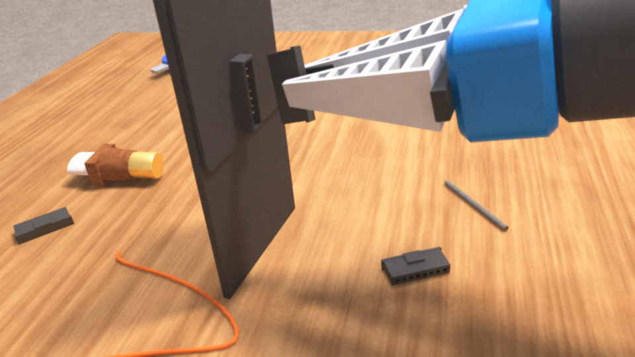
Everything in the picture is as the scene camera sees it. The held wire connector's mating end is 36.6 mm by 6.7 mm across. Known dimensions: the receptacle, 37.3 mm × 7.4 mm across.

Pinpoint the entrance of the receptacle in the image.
(253, 95)
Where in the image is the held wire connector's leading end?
(277, 89)
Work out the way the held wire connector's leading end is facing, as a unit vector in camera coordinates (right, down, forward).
[-0.87, 0.08, 0.49]
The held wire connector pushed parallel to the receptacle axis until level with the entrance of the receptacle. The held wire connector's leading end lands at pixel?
(252, 86)
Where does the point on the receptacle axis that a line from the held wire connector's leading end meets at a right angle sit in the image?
(278, 97)
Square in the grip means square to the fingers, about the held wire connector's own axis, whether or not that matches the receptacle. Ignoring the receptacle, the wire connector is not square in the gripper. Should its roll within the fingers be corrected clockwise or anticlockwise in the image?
Anticlockwise
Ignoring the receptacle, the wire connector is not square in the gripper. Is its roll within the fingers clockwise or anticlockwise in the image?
Clockwise
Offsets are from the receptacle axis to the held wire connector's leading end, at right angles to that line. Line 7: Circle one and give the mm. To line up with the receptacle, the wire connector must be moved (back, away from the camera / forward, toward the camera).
Back, away from the camera, 1.8 mm
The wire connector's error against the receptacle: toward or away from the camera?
Toward
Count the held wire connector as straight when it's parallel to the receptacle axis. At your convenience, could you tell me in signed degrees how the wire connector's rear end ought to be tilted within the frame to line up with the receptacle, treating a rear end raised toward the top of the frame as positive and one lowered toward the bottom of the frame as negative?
-13.2°
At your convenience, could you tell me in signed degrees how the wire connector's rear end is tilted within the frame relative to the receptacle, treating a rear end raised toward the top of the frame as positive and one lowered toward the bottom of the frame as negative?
+13.2°
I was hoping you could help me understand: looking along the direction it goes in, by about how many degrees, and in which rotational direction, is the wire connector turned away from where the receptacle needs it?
15.4° clockwise
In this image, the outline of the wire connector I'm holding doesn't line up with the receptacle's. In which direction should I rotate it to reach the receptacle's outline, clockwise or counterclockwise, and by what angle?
Counterclockwise, 15.4°.
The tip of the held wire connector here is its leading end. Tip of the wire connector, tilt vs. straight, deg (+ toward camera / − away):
-7.2°
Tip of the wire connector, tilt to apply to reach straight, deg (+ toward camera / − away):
7.2°
